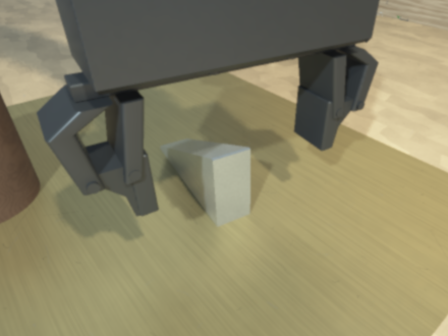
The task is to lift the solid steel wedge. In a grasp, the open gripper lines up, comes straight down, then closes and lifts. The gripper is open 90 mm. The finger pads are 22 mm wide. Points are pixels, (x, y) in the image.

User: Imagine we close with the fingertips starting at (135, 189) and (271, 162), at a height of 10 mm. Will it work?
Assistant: Yes
